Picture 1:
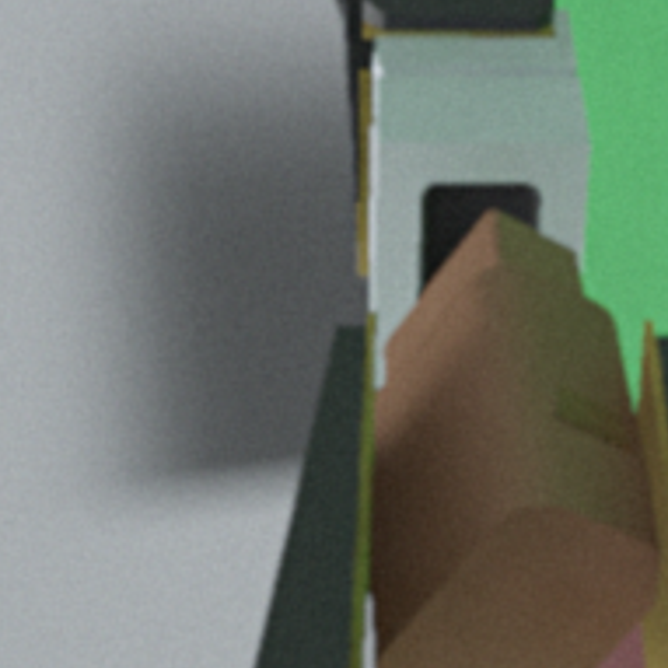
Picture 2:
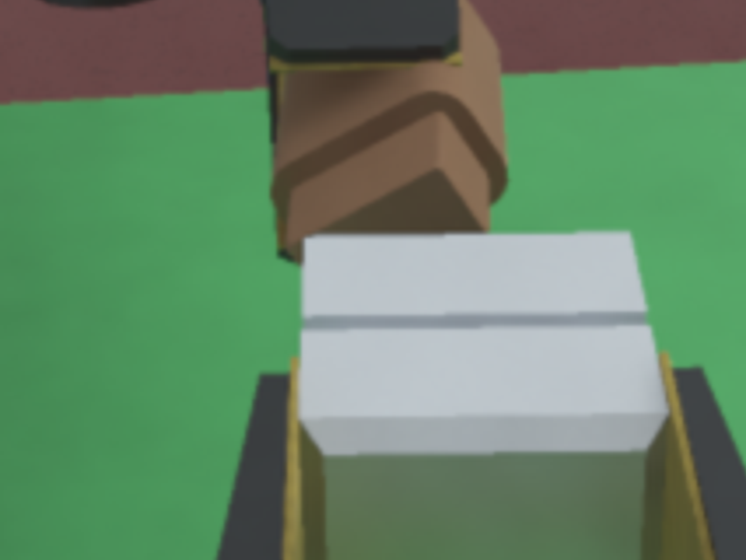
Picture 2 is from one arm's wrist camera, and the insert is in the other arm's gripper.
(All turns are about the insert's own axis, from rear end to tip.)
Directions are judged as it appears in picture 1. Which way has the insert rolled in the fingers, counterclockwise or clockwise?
Clockwise
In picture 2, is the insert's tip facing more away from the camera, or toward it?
Toward
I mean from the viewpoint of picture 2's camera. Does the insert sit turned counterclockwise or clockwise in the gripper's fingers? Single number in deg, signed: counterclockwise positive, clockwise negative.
32
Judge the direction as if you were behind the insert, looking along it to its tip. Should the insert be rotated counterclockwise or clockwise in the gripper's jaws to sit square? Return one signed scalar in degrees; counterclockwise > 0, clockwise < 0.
32
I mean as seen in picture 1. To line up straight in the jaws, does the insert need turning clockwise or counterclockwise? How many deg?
Counterclockwise, 32°
